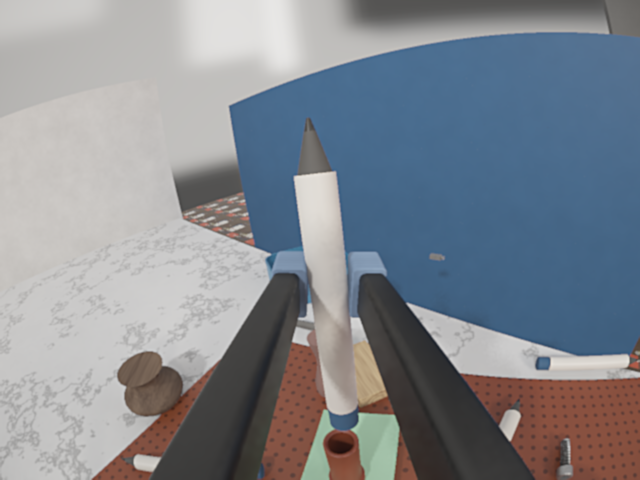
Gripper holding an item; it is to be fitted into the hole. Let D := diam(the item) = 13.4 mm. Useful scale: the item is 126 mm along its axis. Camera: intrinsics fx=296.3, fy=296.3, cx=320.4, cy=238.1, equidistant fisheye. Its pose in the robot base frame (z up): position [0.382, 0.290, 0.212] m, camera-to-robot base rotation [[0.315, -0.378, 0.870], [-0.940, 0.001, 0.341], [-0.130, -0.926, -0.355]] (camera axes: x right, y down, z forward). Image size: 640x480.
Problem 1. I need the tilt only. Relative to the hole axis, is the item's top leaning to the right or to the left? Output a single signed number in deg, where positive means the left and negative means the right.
-1

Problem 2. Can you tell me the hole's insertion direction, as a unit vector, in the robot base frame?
[0.00, 0.00, -1.00]

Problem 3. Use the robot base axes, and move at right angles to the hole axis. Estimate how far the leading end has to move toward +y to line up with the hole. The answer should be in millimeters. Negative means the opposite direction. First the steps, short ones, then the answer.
Move to the right ≈ -3.4 mm, along [0.40, -0.92, 0.00]
Move away from the viewer ≈ 0.6 mm, along [0.92, 0.40, 0.00]
y: -3.4 × -0.92 + 0.6 × 0.4 = 3.4 mm
Answer: 3.4

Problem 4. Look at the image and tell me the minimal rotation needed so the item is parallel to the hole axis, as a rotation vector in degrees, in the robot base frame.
[2, -8, 0]

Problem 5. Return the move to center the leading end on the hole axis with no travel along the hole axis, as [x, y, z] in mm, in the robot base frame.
[-0.8, 3.4, 0.0]

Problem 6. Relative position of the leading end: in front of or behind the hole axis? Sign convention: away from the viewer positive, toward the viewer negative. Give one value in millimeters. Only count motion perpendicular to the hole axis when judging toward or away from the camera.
-0.6

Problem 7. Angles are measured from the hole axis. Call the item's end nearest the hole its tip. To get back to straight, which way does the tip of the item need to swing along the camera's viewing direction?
Away from the camera

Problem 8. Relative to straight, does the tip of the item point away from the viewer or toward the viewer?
toward
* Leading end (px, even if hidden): (344, 421)
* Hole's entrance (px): (340, 441)
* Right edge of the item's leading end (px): (356, 419)
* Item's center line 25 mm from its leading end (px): (340, 383)
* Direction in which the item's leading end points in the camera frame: [0.12, 0.97, 0.22]
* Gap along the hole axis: 20.0 mm
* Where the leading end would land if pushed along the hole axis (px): (347, 441)
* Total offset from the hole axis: 3.5 mm
